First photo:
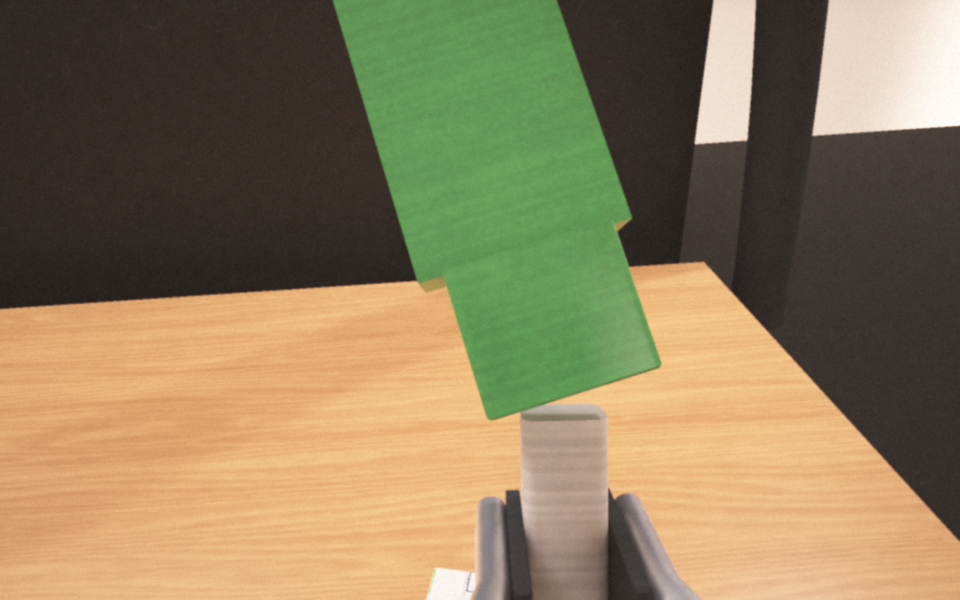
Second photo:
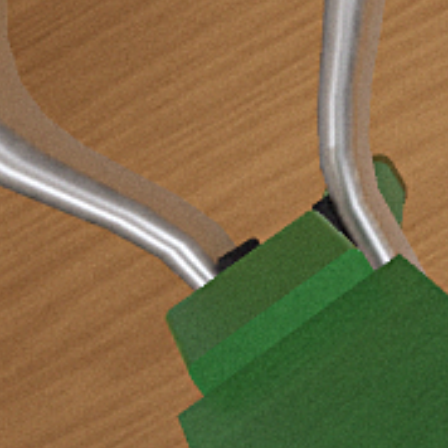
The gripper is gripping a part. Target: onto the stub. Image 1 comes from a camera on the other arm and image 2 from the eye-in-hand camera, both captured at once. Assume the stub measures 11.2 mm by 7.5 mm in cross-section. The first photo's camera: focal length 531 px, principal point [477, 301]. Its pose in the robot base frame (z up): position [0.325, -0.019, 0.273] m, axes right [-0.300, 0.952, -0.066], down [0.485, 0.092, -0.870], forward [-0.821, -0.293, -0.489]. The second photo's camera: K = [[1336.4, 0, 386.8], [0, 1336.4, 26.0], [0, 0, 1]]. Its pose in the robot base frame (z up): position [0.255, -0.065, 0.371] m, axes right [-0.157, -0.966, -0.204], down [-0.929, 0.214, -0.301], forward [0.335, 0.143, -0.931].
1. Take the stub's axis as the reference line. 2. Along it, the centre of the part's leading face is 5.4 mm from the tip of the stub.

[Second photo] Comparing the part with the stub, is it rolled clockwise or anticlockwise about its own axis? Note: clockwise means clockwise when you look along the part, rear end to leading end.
Anticlockwise
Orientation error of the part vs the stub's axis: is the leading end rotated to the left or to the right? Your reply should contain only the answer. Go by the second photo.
Left
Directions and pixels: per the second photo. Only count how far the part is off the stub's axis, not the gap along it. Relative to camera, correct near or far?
Far
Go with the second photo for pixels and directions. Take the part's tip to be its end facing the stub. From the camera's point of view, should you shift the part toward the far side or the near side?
The far side
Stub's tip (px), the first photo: [562, 411]
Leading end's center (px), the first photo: [564, 389]
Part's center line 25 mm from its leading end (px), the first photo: [501, 191]
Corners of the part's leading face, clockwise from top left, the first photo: [485, 408], [624, 364], [666, 366], [487, 422]
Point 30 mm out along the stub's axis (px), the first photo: [559, 185]
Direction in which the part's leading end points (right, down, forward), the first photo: [0.30, 0.95, -0.10]
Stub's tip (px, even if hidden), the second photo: [317, 374]
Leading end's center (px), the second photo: [278, 317]
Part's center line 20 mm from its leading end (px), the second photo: [325, 383]
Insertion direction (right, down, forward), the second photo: [0.04, -0.08, 1.00]
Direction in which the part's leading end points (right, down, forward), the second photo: [-0.29, -0.09, 0.95]
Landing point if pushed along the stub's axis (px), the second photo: [284, 302]
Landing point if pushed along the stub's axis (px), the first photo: [565, 434]
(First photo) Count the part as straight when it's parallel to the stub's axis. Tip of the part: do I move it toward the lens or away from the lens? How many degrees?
Away from the lens, 9°
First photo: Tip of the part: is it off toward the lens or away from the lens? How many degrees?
Toward the lens, 9°
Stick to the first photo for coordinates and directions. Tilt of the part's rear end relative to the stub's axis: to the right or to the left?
Left
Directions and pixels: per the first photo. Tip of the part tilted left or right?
Right
